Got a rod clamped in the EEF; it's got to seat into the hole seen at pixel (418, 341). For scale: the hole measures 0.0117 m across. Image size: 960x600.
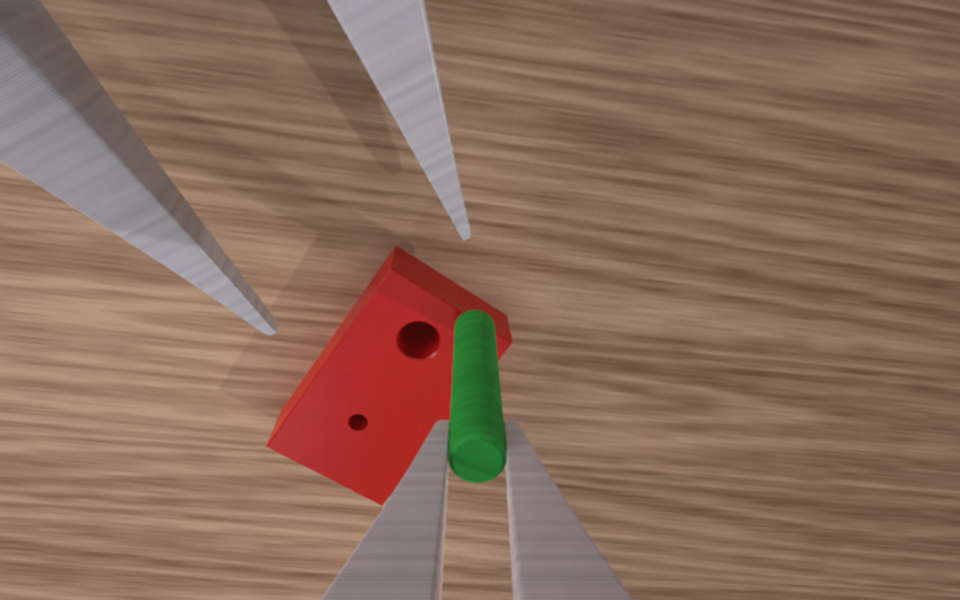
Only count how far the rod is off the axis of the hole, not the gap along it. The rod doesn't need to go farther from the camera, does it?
Yes, it does.
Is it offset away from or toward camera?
Toward
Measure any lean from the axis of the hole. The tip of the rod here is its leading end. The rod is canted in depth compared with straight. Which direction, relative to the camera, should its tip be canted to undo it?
Toward the camera
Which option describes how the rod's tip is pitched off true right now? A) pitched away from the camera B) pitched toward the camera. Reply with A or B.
A
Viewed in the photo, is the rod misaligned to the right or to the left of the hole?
Right
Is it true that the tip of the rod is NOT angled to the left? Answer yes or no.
yes
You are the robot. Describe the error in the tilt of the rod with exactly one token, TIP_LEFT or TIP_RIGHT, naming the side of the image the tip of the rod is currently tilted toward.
TIP_RIGHT
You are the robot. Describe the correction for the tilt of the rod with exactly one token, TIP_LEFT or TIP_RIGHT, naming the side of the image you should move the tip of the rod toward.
TIP_LEFT
